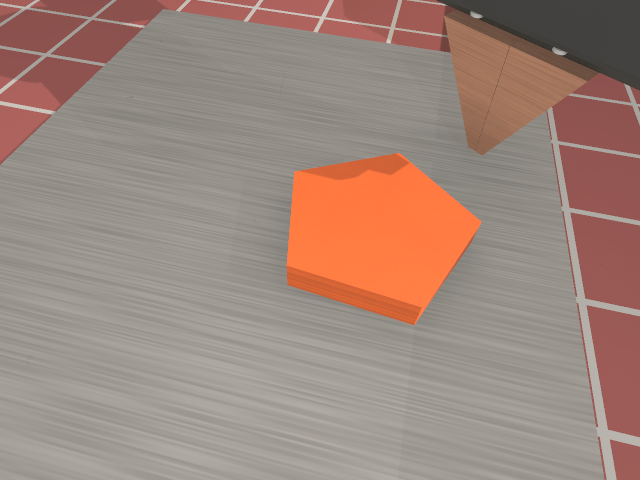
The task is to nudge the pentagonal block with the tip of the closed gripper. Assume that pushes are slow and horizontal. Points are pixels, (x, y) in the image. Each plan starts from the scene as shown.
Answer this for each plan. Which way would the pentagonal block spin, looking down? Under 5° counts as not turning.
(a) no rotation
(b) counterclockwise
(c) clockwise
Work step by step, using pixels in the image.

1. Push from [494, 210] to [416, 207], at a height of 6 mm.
Center of mass: [374, 228]
Looking along the push, its line passes 13 mm right of the center of mass.
Pushing on the right turns it counterclockwise.
Answer: b

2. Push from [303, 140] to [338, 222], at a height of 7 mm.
Center of mass: [374, 228]
Looking along the push, its line passes 13 mm right of the center of mass.
Pushing on the right turns it counterclockwise.
Answer: b

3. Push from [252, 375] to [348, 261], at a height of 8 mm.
Center of mass: [374, 228]
Looking along the push, its line passes 1 mm right of the center of mass.
That leaves almost no lever to turn it.
Answer: a

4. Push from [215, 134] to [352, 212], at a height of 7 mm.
Center of mass: [374, 228]
Looking along the push, its line passes 1 mm left of the center of mass.
That leaves almost no lever to turn it.
Answer: a
